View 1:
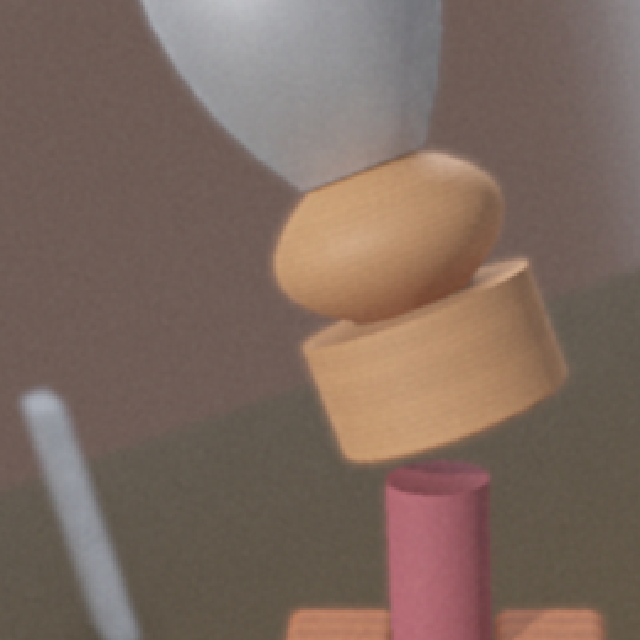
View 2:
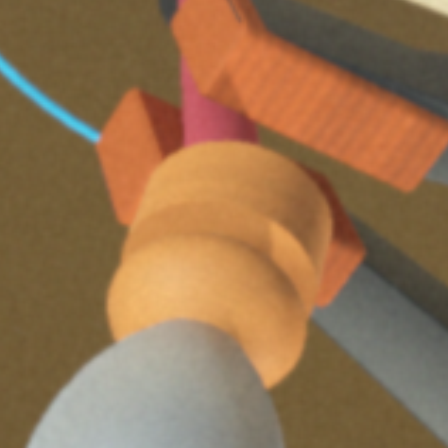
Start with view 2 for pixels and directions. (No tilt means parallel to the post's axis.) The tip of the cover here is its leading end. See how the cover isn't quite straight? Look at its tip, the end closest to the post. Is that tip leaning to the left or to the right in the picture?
Right
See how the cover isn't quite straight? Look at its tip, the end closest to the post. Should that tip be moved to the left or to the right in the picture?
Left
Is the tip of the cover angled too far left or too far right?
Too far right
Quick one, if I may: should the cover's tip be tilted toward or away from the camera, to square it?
Away
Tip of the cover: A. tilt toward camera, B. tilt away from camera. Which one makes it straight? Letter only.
B
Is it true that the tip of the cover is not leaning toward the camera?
No
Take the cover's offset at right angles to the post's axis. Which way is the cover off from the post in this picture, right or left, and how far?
Right, 0.8 mm
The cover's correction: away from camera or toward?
Away from the camera.
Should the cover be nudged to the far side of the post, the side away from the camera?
Yes
